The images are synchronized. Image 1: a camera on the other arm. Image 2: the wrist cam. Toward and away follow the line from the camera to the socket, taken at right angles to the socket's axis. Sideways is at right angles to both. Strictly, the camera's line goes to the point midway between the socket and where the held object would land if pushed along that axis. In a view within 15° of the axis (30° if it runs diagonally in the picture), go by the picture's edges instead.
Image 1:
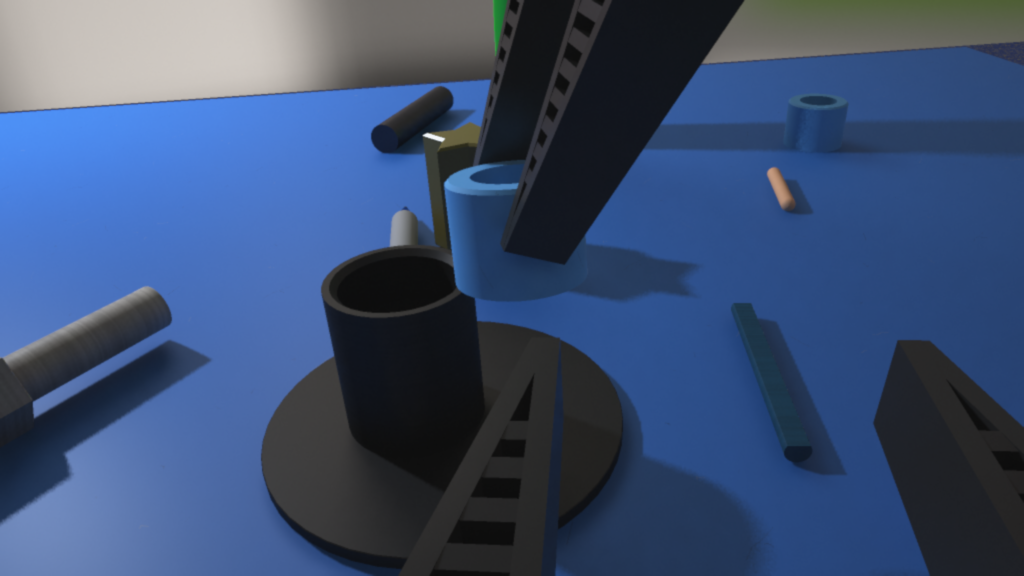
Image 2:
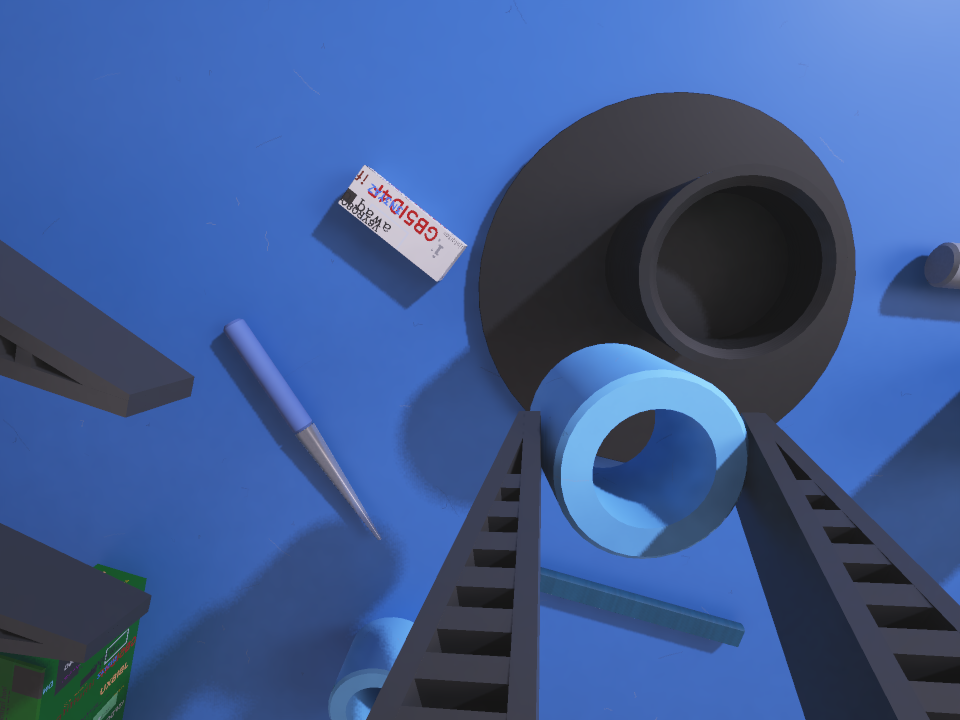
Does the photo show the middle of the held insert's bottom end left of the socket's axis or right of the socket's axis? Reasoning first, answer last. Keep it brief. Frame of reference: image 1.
Leading end at (521, 276), socket at (397, 277)
Gap along the axis ≈ 11.1 mm
Pushed straight in, it lands at (523, 311)
Its miss has a component of 121.4 px right
Scale that way ≈ 3.46 px/mm
Offset = 121.4 / 3.46 = 35.1 mm
Answer: Right

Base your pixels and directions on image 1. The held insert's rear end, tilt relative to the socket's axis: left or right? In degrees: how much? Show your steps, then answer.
Leading end at (521, 276)
20 mm back along its center line: (515, 203)
If it were straight, that would be at (517, 207)
The difference has a component of 1.0 px left
At about 3.88 px/mm, that's 1.0 / 3.88 = 0.3 mm
Its rear end leans asin(0.3 / 20) = 1° that way, so its leading end points right
Answer: Left, 1°

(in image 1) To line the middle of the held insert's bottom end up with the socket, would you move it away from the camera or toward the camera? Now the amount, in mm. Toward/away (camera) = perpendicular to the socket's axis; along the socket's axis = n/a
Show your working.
Image 1: leading end at (521, 276), socket at (397, 277)
Image 2: leading end at (607, 421), socket at (741, 270)
Let g be the gap along the axis, d the offset away from image 1's camera, and s the offset to the right in image 1
s ≈ 35.1 mm
In image 1 it looks -4.3 mm out along the axis: 0.89 g + 0.46 d - 0.04 s = -4.3
In image 2 it looks -21.3 mm out along the axis: 0.36 g + 0.93 d + 0.01 s = -21.3
Solving: g = 11.0 mm, d = -27.5 mm
Answer: Away, 27.5 mm

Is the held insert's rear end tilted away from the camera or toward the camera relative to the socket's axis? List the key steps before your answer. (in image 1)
If it were straight, the held insert would be seen about 62° from end-on
It's seen about 70° from end-on
Its rear end leans 70 - 62 = 8° away from the camera, so its leading end points toward the camera
Answer: Away
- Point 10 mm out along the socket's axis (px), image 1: (393, 248)
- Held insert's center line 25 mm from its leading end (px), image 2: (648, 463)
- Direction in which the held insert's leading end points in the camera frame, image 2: [-0.08, -0.21, 0.97]
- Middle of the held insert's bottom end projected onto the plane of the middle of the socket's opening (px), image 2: (599, 407)
